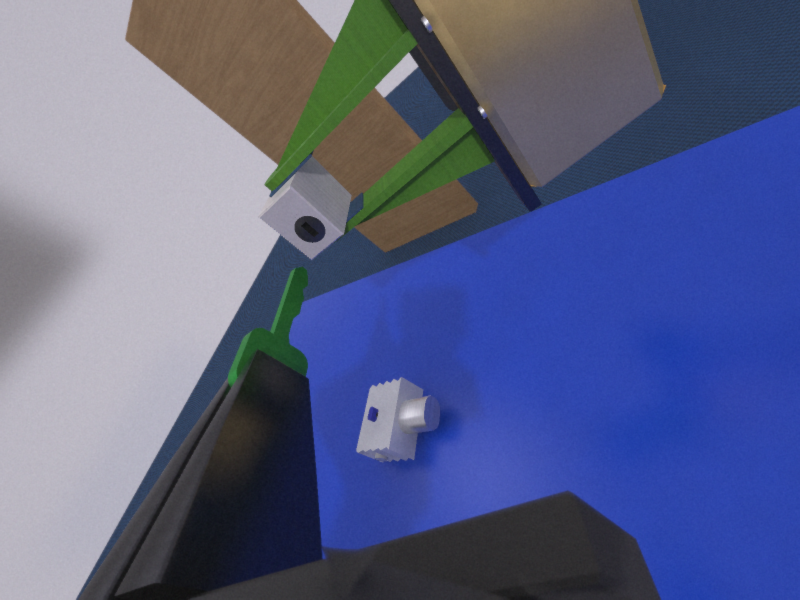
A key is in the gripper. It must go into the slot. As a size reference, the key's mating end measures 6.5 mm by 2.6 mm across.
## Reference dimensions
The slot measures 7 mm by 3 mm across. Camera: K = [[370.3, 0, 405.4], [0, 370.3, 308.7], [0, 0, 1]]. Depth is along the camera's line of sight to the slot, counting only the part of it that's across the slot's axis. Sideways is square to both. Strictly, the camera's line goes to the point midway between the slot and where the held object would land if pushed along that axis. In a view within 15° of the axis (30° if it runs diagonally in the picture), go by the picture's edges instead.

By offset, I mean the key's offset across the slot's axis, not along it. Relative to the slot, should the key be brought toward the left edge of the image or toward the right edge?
It should be brought toward the left edge.
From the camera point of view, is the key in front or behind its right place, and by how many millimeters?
In front, 2 mm
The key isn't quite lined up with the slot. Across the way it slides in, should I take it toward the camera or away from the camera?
away
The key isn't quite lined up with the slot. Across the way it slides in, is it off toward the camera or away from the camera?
toward
